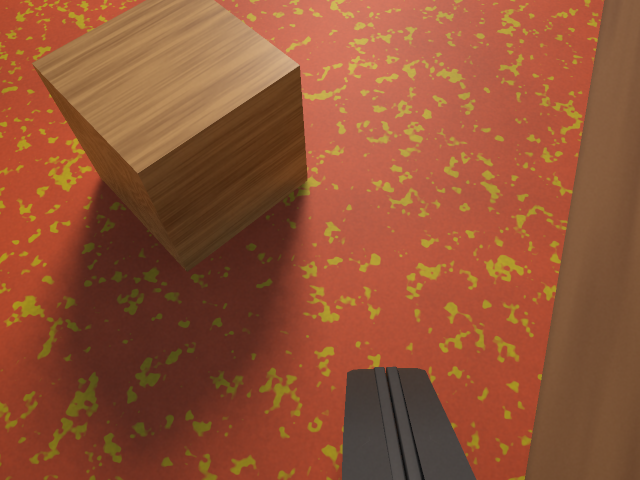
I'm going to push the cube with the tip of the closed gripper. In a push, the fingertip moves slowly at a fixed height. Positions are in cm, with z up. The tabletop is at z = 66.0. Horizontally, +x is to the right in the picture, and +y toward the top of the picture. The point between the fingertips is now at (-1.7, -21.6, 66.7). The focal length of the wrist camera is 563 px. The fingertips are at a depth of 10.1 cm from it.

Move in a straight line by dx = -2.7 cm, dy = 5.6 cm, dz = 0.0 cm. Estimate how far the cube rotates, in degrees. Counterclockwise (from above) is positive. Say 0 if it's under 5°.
26

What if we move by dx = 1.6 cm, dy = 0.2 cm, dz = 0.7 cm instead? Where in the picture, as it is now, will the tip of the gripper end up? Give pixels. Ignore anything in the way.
(484, 357)

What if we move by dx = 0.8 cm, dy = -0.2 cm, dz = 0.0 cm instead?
(431, 391)

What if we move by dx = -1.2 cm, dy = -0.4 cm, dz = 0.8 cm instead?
(315, 390)

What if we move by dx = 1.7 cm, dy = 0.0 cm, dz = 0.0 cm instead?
(479, 380)
